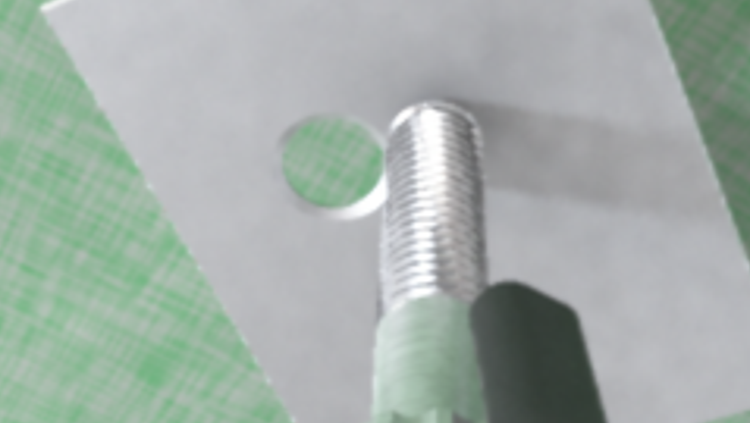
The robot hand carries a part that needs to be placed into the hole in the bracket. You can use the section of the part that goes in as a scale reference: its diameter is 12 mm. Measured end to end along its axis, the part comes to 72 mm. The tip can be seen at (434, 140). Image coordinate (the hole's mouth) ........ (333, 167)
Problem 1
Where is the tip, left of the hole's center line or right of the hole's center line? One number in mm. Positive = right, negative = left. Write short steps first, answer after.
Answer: Tip at (434, 140), hole at (333, 167)
Gap along the axis ≈ 0.6 mm
Pushed straight in, it lands at (434, 138)
Its miss has a component of 99.1 px right
Scale that way ≈ 8.05 px/mm
Offset = 99.1 / 8.05 = 12.3 mm
Answer: 12.3
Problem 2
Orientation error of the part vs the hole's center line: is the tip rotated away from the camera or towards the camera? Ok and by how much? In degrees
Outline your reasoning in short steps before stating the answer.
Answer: Tip at (434, 140)
30 mm back along its center line: (433, 295)
If it were straight, that would be at (432, 277)
The difference has a component of 18.1 px away from the camera
At about 7.69 px/mm, that's 18.1 / 7.69 = 2.4 mm
Its tail end leans asin(2.4 / 30) = 5° that way, so its tip points towards the camera
Answer: towards, 5 degrees
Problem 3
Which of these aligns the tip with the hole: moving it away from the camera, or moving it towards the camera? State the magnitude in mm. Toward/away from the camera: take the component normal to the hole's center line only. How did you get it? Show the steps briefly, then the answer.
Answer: Tip at (434, 140), hole at (333, 167)
Gap along the axis ≈ 0.6 mm
Pushed straight in, it lands at (434, 138)
Its miss has a component of 36.3 px towards the camera
Scale that way ≈ 7.0 px/mm
Offset = 36.3 / 7.0 = 5.2 mm
Answer: away, 5.2 mm
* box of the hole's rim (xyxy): [281, 121, 384, 211]
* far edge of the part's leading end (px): (430, 178)
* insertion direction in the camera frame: [0.10, -0.57, 0.81]
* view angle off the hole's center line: 30 degrees
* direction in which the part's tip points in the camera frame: [0.10, -0.64, 0.76]
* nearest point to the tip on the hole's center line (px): (332, 169)
